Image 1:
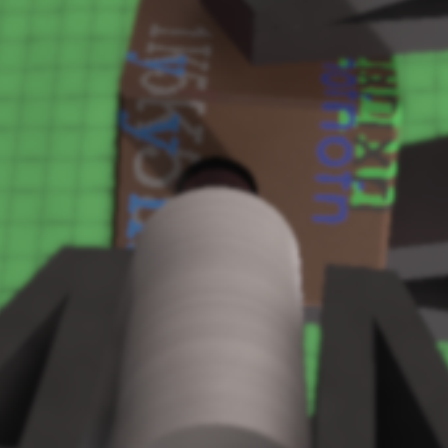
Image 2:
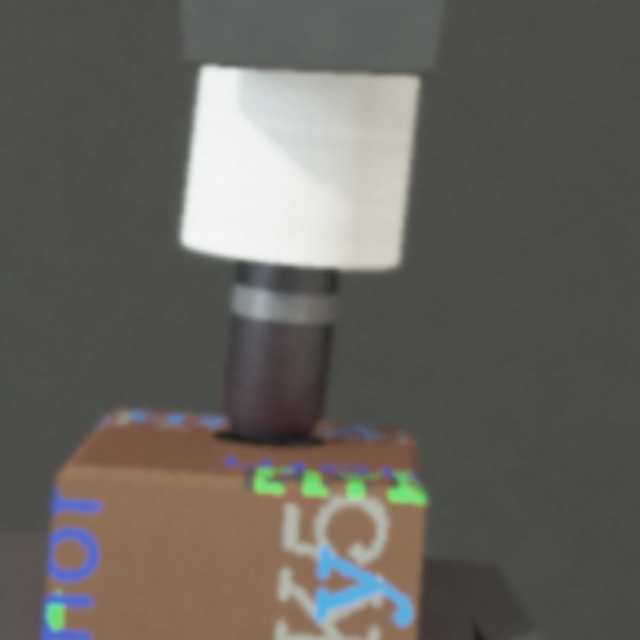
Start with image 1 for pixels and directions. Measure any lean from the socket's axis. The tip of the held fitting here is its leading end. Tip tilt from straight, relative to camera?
2° away from the camera.

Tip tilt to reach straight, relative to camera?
2° toward the camera.

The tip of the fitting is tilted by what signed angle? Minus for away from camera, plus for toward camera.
-2°

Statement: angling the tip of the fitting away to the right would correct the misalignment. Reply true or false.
true

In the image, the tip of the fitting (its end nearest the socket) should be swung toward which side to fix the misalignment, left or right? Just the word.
right
